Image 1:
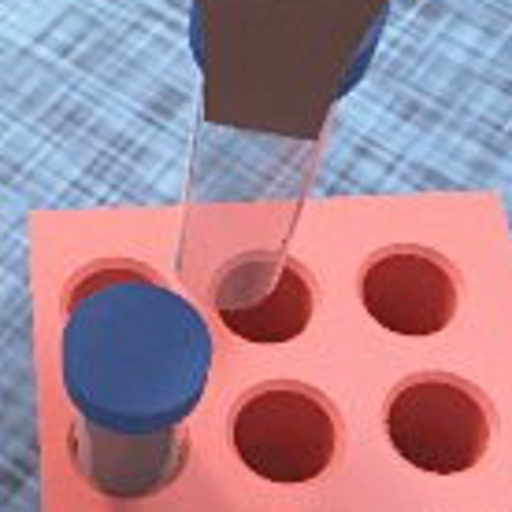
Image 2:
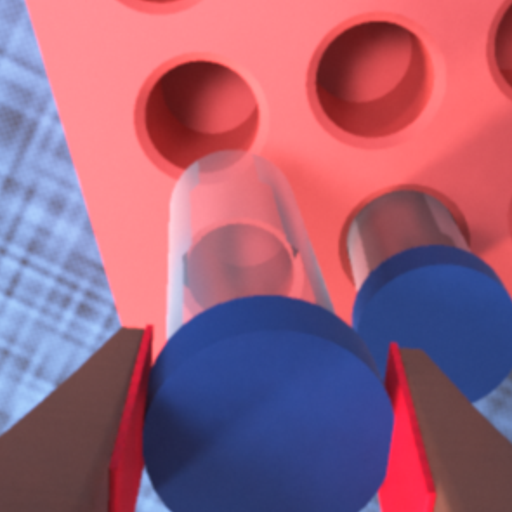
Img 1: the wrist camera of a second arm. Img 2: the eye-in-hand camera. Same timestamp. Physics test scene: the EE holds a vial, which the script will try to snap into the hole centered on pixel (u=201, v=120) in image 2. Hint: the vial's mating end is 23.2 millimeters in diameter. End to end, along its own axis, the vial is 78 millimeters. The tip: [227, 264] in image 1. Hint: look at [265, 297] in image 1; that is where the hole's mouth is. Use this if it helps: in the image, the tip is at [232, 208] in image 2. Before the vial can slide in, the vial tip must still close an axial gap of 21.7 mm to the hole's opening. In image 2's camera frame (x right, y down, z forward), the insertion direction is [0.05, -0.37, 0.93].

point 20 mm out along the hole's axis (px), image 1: [280, 249]
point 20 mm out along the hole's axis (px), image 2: [194, 146]
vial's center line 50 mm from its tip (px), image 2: [251, 329]
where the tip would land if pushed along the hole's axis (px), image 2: [236, 174]
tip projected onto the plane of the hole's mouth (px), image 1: [215, 316]
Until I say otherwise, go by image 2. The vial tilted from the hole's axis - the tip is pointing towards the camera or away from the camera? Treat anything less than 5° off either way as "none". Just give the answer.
none
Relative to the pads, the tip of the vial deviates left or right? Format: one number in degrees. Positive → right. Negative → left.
-5
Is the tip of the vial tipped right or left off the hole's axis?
left
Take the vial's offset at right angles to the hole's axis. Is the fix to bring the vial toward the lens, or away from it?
Toward the lens, 9.9 mm.
